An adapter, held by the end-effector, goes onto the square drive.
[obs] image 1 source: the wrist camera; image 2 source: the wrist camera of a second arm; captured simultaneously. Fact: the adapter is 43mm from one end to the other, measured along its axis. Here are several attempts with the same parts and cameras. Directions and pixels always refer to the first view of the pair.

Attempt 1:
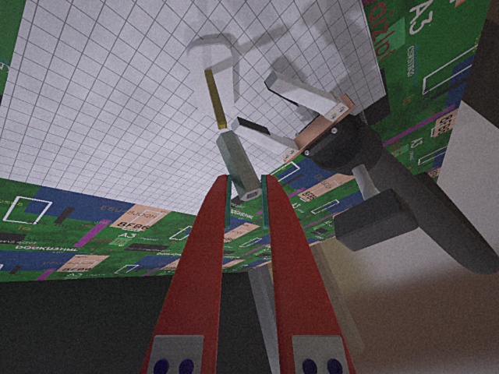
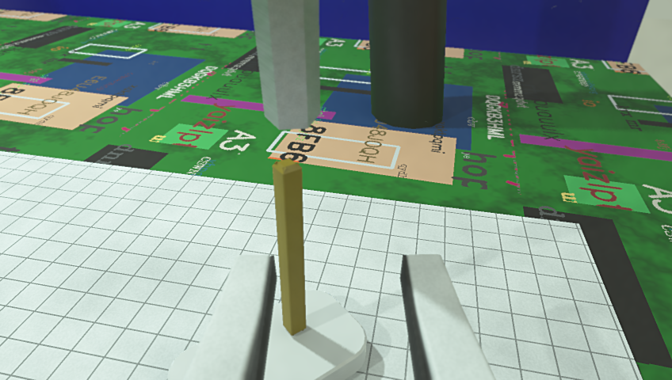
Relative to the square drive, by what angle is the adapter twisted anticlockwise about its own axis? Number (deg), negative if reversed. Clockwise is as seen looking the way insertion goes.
0.0
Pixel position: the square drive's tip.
(222, 126)

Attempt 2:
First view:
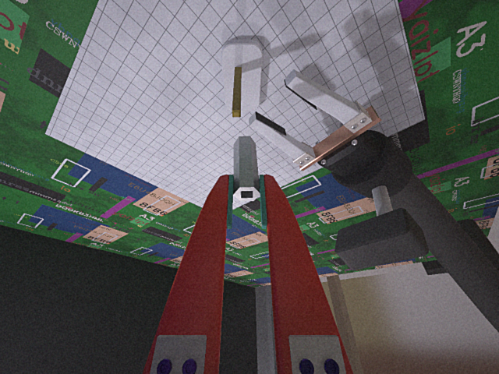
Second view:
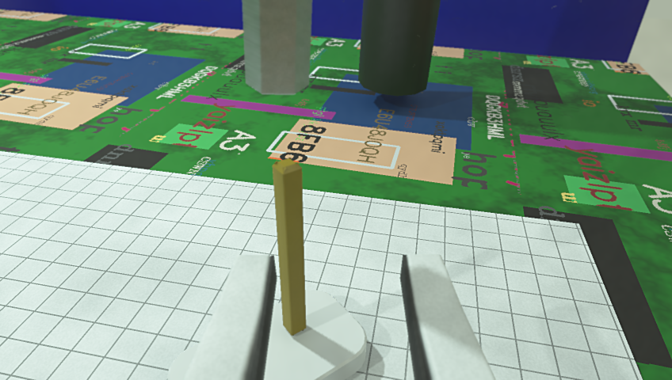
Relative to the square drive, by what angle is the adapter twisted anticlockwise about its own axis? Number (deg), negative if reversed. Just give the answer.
0.8
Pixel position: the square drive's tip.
(236, 114)
